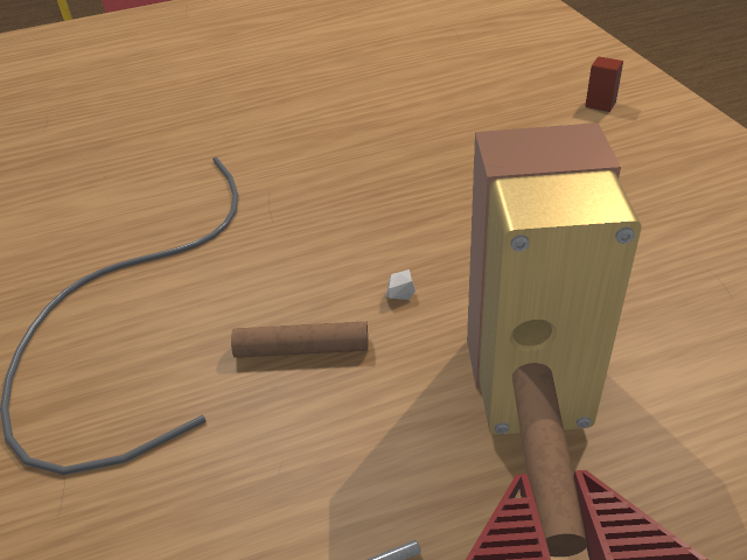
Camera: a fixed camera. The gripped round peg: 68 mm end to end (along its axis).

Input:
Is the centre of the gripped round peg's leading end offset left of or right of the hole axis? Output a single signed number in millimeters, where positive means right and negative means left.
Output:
-4.4
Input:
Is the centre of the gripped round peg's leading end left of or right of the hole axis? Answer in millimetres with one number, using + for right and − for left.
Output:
-4.4
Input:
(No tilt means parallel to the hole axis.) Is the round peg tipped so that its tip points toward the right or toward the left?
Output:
Its tip points toward the right.
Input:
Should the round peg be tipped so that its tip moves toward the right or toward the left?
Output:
Its tip should move toward the left.
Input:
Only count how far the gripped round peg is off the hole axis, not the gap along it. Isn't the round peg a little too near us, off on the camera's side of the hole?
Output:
No
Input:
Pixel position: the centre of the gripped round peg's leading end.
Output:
(532, 375)
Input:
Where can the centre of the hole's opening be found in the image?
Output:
(533, 335)
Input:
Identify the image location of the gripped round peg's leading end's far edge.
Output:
(535, 387)
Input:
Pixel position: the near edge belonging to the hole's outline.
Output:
(529, 322)
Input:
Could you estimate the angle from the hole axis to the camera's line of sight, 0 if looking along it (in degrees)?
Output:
49
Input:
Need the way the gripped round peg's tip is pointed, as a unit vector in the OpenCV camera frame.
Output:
[0.02, -0.68, 0.73]
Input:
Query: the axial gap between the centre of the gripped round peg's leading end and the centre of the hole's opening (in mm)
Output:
15.0
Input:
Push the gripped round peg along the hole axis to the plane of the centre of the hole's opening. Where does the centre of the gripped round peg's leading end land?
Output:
(524, 346)
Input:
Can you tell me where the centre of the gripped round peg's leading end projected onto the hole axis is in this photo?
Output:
(541, 365)
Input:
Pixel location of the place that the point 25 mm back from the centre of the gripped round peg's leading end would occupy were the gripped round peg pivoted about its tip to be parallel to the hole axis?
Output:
(546, 430)
